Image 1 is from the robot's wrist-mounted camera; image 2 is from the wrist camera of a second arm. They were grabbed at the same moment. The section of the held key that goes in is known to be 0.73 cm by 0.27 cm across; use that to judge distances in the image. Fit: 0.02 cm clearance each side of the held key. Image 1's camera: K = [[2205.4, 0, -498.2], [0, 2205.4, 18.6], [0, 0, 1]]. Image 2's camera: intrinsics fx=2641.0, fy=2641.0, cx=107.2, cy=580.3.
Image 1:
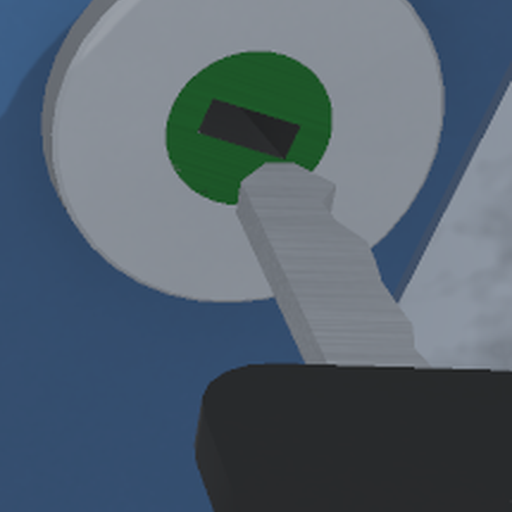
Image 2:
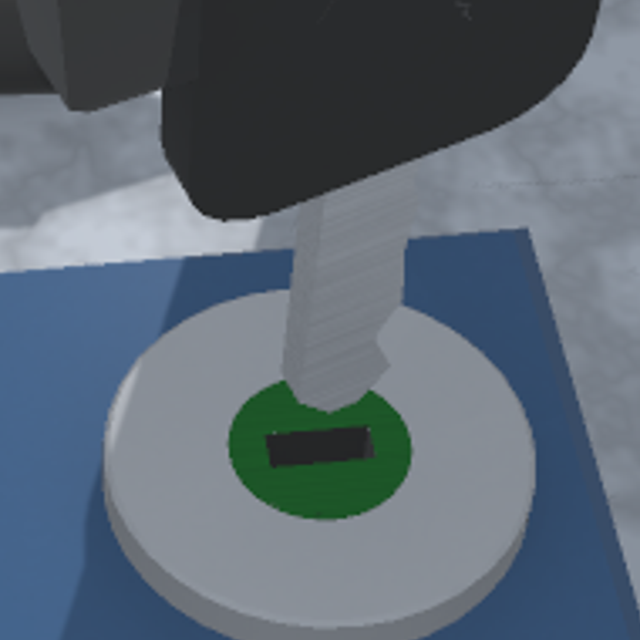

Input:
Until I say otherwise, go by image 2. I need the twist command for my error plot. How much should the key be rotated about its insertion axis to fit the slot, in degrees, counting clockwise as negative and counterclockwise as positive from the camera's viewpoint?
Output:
-18°

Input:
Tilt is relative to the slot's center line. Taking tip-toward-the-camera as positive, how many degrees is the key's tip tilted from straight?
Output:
-8 degrees

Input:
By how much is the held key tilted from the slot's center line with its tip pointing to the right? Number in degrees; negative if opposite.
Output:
-1

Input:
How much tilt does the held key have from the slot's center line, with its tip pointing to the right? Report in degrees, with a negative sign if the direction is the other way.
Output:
-1

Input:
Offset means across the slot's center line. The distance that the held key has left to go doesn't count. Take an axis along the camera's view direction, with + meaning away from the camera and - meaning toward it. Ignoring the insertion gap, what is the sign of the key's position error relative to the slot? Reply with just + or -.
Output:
-

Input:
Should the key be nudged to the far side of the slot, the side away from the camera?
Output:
Yes

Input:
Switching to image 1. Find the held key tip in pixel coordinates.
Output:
(277, 178)

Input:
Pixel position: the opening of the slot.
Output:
(248, 128)

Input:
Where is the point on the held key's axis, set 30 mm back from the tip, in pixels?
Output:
(395, 411)

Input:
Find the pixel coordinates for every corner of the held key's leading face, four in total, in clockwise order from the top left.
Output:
(265, 162), (294, 163), (289, 194), (260, 193)

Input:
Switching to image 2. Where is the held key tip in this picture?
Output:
(334, 391)

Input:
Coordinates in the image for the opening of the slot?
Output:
(319, 446)

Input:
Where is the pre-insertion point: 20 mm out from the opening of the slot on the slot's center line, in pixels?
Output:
(341, 258)

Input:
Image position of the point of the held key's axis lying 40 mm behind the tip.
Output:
(389, 13)

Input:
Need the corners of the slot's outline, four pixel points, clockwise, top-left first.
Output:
(264, 434), (368, 425), (376, 458), (270, 468)

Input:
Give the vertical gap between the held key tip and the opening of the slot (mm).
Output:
7 mm

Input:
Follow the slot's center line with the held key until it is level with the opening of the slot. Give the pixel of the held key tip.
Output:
(326, 457)

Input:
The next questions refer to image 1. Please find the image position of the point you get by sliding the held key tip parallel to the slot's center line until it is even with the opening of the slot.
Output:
(246, 141)

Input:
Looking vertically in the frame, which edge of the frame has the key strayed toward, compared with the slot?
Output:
The bottom edge

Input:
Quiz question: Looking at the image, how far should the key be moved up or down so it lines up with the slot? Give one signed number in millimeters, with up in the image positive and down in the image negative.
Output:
+1 mm

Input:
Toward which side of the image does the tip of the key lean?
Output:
Right
